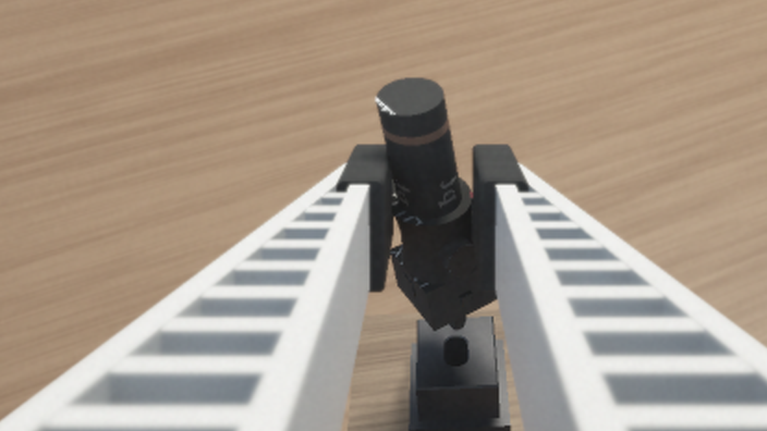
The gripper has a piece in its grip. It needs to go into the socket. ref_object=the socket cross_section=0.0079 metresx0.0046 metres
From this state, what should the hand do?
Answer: Tilt the piece's tail end 5 degrees right, pivoting on its tip. Twist it 28 degrees clockwise, as seen from its tail end. Shift the piece 2.4 mm closer to the camera. Then slide it straight in.

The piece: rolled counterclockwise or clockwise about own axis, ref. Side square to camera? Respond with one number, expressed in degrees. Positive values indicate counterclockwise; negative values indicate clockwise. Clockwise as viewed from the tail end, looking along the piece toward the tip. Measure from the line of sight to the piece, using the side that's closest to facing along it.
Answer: 21

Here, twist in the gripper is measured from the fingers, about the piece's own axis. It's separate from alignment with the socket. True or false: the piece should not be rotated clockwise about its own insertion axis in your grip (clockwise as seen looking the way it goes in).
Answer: False

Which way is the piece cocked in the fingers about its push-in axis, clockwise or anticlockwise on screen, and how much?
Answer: anticlockwise, 28°

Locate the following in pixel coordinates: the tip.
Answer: (454, 322)

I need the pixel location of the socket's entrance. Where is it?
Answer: (456, 350)

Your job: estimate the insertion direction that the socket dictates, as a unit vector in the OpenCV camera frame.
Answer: [0.06, 0.84, 0.54]

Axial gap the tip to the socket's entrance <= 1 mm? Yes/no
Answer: no

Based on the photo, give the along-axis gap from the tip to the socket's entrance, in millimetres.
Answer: 5.6 mm

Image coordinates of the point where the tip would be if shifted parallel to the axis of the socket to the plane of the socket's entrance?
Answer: (456, 341)

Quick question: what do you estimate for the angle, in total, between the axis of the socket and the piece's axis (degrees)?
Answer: 5 degrees
